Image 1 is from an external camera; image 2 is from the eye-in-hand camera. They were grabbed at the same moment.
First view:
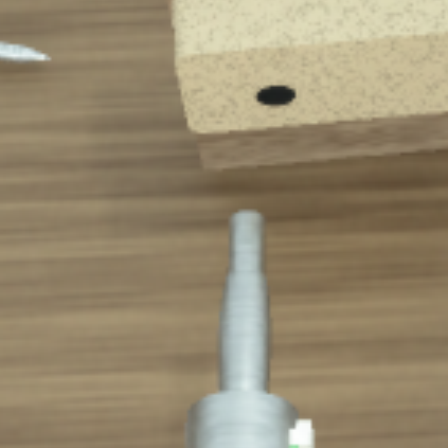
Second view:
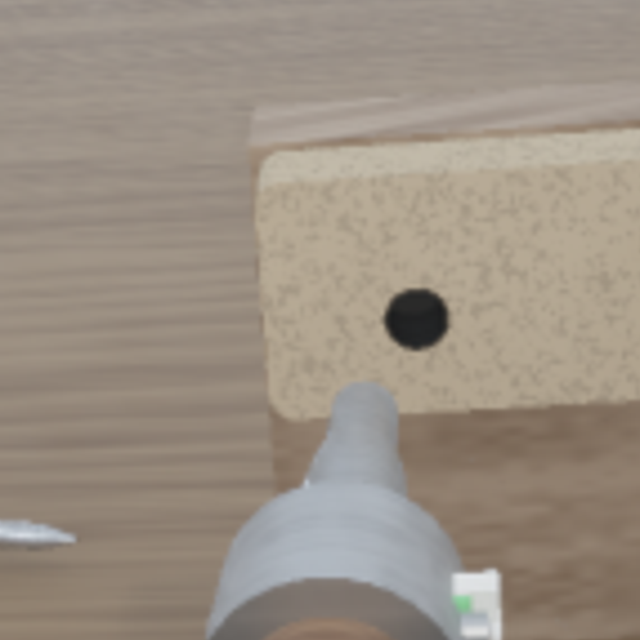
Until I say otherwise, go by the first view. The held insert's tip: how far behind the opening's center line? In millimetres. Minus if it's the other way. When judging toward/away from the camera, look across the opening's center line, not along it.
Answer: 0.4
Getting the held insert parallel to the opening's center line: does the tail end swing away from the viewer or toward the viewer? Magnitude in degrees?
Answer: 1.4° away
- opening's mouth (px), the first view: (276, 95)
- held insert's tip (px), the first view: (247, 219)
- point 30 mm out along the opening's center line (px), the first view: (284, 249)
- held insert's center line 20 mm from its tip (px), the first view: (244, 325)
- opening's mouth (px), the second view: (416, 319)
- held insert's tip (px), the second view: (364, 411)
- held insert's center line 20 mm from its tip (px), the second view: (354, 501)
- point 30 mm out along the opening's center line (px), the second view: (432, 435)
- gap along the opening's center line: 23.6 mm
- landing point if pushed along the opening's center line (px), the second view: (360, 323)
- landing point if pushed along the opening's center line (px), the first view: (242, 98)
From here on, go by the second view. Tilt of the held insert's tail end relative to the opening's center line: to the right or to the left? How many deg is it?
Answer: 3.3° left
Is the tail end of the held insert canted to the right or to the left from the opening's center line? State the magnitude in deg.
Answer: 3.3° left
